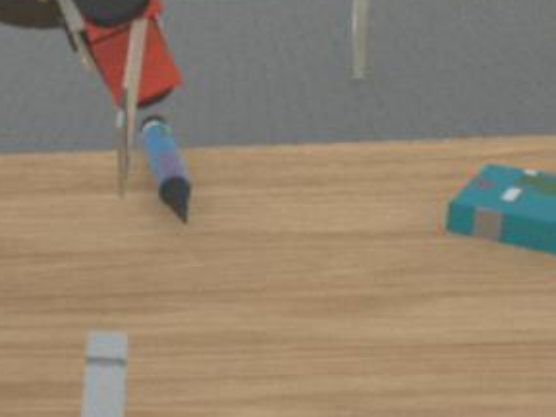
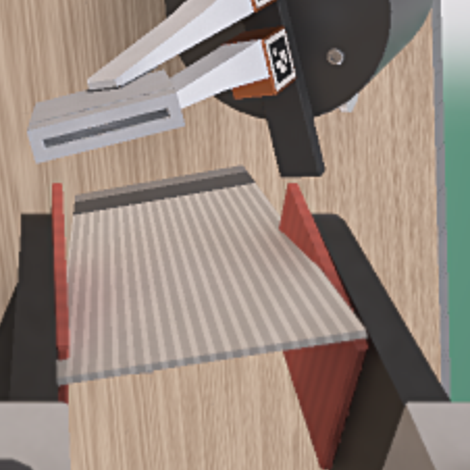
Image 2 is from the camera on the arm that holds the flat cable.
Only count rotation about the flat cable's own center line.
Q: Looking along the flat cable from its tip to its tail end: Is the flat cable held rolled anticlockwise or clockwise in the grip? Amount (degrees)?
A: 12° clockwise
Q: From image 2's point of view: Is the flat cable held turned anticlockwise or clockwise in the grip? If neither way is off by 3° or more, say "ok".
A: anticlockwise
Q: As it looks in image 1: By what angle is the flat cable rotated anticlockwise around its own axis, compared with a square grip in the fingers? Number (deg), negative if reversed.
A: -12
